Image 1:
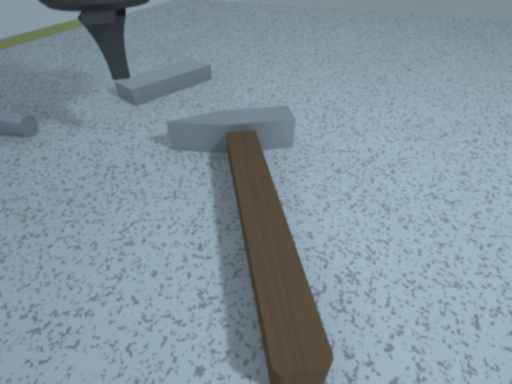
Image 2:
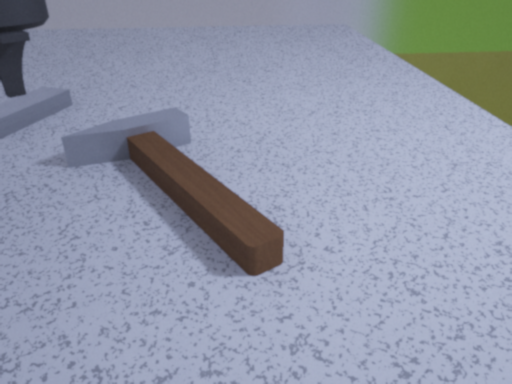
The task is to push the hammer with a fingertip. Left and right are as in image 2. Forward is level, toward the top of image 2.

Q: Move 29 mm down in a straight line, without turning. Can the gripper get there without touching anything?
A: Yes
